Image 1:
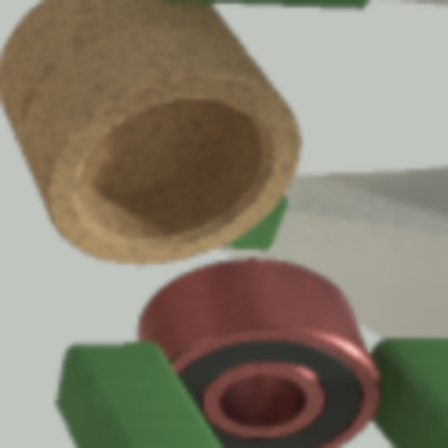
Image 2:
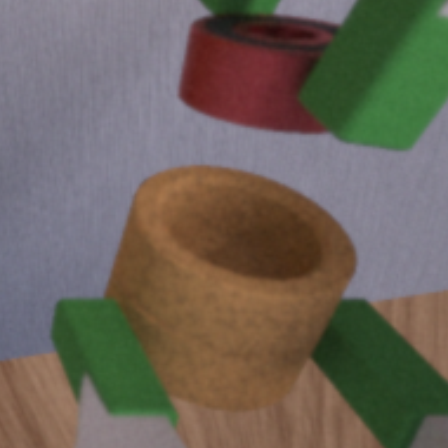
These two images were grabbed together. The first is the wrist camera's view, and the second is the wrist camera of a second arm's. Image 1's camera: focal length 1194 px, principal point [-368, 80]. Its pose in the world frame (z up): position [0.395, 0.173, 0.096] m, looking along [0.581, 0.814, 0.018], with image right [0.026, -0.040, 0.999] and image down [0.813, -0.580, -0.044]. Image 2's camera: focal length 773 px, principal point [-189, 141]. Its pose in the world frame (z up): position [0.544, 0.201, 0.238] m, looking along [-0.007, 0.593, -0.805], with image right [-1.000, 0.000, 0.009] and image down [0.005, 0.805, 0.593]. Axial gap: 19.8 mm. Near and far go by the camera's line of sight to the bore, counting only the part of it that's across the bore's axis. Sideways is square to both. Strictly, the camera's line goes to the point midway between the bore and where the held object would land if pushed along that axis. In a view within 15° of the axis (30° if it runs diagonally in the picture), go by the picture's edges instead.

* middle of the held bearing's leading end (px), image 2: [265, 103]
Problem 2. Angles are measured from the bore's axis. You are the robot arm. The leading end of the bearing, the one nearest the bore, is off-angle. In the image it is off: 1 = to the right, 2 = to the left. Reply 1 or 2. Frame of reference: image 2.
1
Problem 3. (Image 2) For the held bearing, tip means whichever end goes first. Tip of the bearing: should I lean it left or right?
Left.
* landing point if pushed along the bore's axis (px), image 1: [169, 199]
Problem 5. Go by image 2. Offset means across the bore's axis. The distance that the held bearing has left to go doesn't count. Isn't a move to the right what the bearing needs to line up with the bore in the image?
Yes
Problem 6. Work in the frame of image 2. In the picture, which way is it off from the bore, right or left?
left
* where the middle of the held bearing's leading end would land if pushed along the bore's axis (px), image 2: [217, 226]
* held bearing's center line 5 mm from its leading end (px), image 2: [274, 64]
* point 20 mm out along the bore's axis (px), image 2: [291, 99]
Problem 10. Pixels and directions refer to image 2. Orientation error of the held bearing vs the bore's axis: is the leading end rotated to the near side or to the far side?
near side
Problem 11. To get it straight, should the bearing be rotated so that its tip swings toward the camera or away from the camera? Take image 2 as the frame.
Away from the camera
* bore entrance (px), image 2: [240, 223]
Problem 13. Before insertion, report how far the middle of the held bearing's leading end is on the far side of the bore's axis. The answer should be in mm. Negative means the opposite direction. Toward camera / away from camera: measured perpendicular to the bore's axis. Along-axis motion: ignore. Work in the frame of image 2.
-2.4
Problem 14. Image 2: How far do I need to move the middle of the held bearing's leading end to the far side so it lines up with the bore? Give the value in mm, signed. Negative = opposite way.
2.4
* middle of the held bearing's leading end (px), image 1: [242, 330]
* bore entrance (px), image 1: [172, 176]
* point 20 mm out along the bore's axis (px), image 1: [247, 308]
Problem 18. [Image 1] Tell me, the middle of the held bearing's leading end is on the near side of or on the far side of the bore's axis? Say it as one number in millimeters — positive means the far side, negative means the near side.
3.1
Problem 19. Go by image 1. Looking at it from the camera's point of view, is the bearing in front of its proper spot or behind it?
behind
